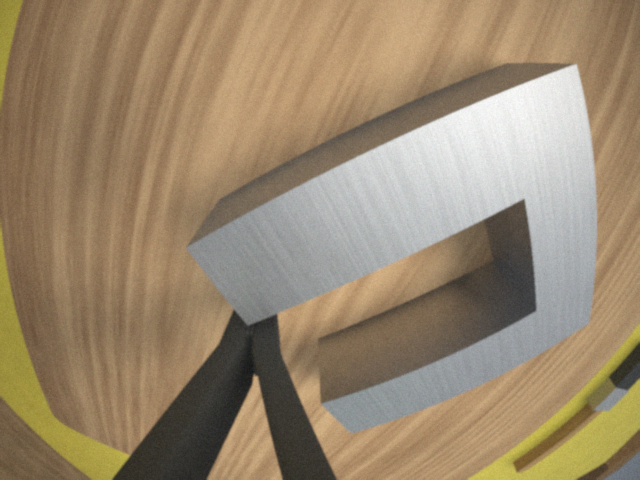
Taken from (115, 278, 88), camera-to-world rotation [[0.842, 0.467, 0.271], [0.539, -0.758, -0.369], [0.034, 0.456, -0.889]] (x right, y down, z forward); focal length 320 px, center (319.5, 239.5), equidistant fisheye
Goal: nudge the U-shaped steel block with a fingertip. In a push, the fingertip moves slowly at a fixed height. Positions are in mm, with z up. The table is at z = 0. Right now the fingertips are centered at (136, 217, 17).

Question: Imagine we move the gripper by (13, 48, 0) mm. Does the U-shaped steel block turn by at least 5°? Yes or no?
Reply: Yes

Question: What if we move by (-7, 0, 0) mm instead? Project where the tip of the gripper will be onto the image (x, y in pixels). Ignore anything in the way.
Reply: (238, 307)

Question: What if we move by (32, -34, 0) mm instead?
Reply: (297, 404)

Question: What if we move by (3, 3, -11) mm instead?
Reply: (276, 293)
